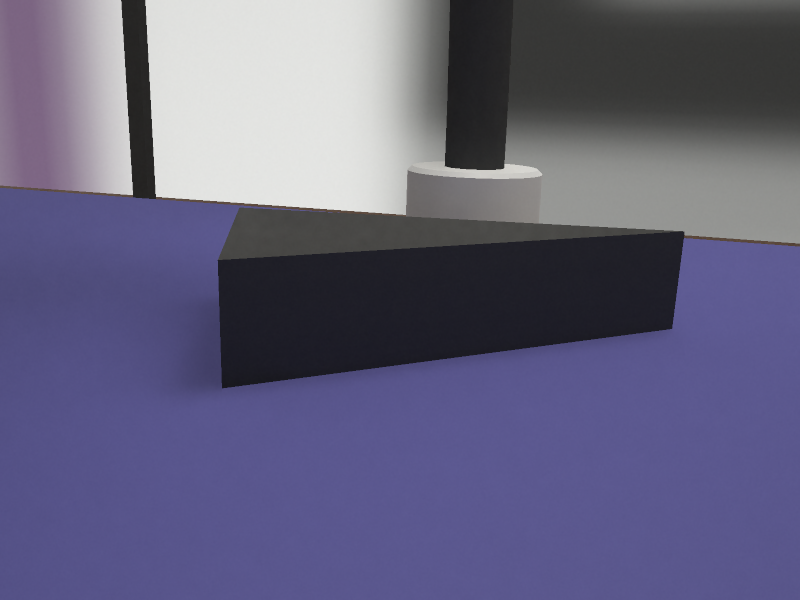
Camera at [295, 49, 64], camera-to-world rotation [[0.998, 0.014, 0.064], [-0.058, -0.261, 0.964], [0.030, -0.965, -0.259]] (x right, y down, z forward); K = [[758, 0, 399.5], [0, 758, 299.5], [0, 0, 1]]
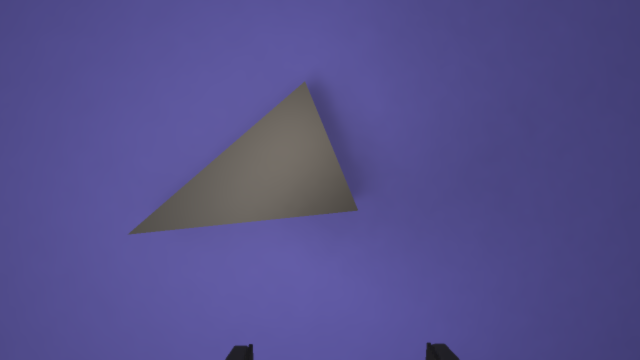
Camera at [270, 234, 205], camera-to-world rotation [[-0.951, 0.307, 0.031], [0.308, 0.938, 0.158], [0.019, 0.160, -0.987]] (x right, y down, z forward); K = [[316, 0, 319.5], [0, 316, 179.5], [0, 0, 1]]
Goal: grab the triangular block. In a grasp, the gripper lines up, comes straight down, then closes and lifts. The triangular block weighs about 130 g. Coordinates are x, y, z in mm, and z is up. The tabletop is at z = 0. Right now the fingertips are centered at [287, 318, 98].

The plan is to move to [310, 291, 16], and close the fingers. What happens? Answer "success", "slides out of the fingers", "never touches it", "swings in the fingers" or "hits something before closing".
never touches it

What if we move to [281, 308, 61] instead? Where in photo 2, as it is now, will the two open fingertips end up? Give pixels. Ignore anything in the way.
[271, 281] and [404, 280]
